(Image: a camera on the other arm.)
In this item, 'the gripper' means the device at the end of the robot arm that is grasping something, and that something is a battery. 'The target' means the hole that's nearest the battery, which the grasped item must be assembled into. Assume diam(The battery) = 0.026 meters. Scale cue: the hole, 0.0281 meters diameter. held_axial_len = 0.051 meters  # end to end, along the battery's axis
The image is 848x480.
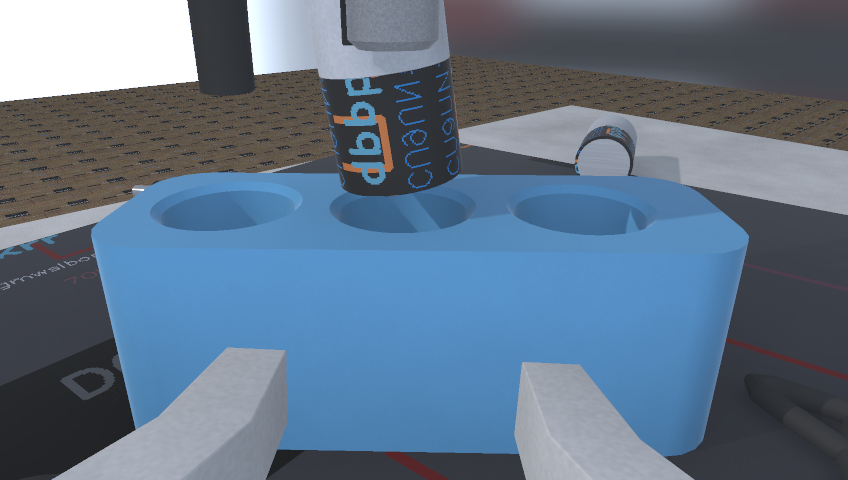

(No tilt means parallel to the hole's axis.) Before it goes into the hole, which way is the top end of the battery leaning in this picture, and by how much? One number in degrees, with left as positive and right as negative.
7.9°
